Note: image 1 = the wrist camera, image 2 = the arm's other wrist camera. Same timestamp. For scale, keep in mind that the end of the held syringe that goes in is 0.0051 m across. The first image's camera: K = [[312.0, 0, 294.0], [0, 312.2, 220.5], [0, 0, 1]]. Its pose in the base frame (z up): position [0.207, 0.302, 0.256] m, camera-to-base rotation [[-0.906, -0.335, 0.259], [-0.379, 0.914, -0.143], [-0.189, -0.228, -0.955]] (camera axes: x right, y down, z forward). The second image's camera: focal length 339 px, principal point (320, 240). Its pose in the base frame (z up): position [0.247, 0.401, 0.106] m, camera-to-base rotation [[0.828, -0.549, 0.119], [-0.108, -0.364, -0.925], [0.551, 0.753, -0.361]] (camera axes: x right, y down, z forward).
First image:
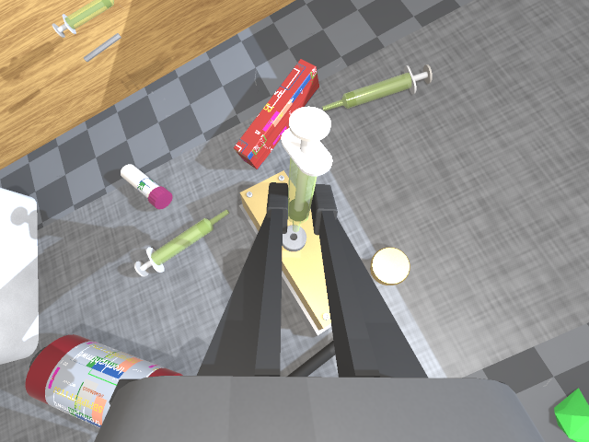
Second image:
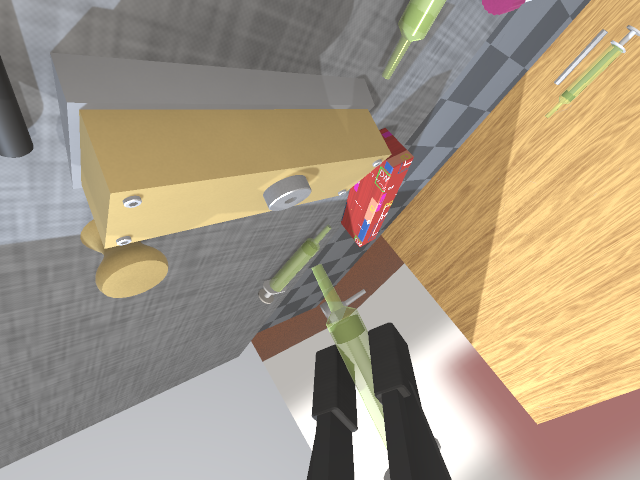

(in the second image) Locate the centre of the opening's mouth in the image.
(290, 200)
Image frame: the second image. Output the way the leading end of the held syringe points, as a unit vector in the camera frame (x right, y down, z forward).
[-0.44, -0.89, 0.09]
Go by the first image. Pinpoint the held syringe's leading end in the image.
(295, 229)
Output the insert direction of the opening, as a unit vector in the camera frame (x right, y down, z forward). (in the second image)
[-0.42, -0.90, 0.15]
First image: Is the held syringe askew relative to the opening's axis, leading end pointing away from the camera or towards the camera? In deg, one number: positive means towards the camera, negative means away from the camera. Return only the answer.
4
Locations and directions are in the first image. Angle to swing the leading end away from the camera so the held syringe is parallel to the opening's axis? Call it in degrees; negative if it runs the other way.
4
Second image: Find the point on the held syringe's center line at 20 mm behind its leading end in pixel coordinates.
(340, 314)
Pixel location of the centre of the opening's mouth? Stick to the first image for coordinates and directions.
(293, 236)
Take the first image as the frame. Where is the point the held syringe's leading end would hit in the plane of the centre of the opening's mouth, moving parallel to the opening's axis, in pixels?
(293, 243)
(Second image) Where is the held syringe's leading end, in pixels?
(316, 266)
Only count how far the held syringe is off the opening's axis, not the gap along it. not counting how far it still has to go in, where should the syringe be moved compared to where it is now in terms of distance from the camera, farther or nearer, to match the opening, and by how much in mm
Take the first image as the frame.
farther, 5.1 mm
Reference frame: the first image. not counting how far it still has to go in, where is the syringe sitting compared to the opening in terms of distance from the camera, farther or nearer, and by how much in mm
nearer, 5.1 mm
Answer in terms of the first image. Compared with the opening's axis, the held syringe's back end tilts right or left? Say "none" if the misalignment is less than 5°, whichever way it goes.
none
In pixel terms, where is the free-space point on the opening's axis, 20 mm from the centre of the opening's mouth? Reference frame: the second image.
(311, 244)
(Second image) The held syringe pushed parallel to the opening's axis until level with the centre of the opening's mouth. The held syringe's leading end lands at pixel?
(285, 198)
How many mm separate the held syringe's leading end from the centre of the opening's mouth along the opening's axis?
29.0 mm
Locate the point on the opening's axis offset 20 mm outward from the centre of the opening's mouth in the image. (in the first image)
(295, 226)
